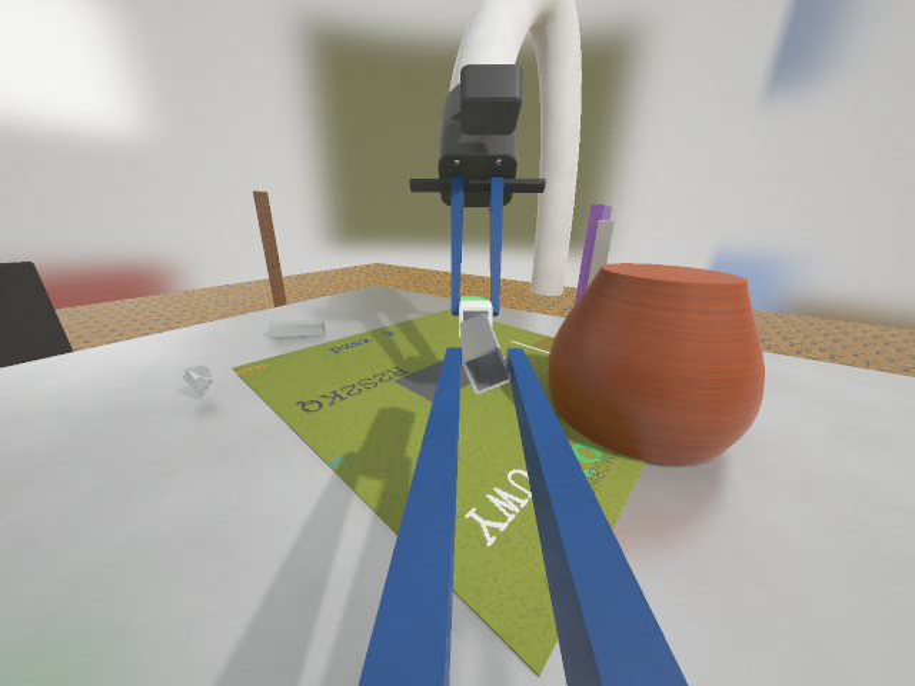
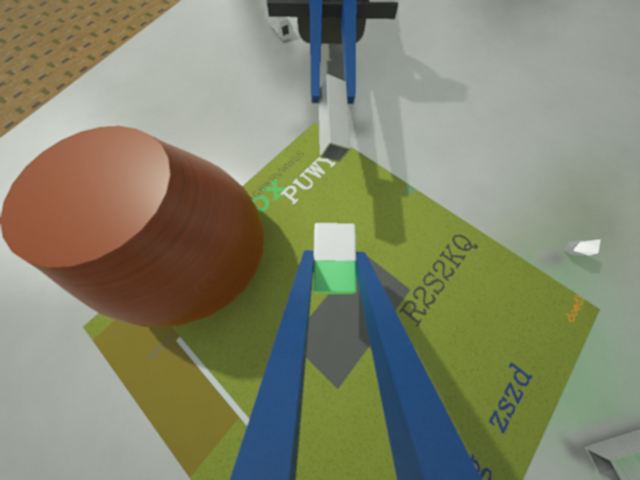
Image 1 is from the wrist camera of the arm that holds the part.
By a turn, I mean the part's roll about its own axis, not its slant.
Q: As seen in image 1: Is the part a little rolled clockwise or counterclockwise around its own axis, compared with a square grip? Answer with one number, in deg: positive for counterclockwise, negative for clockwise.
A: 23

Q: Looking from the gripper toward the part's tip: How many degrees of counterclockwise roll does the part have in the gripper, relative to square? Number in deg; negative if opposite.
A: 23

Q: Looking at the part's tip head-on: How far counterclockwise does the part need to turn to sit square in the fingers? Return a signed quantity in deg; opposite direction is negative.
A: 23
